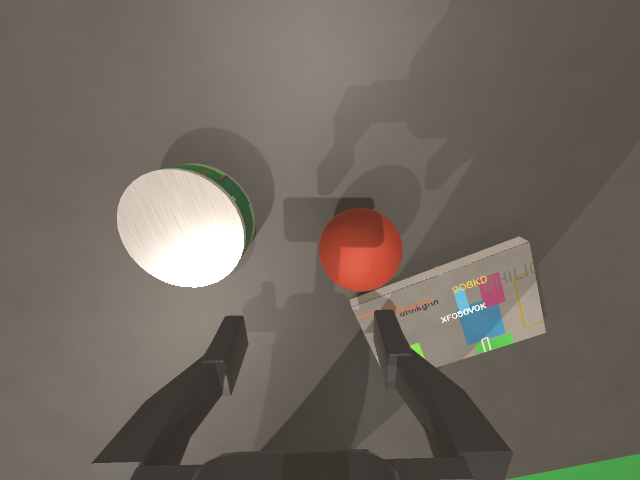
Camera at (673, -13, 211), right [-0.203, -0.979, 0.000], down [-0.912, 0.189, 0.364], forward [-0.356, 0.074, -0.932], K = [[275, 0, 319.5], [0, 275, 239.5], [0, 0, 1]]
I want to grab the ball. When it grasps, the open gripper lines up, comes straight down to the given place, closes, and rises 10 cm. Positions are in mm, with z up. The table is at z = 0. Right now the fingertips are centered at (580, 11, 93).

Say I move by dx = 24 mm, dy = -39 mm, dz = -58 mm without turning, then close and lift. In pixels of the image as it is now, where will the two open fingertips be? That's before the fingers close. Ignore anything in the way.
(311, 236) and (410, 231)

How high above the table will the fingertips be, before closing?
35 mm

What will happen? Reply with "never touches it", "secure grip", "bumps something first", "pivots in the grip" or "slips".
secure grip

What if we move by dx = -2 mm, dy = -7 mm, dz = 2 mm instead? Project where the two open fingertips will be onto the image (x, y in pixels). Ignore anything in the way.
(259, 334) and (388, 329)

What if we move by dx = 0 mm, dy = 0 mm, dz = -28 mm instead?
(257, 300) and (365, 296)

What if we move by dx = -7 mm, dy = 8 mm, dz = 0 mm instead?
(235, 343) and (359, 338)

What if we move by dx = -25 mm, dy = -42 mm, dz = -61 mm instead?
(329, 293) and (418, 289)
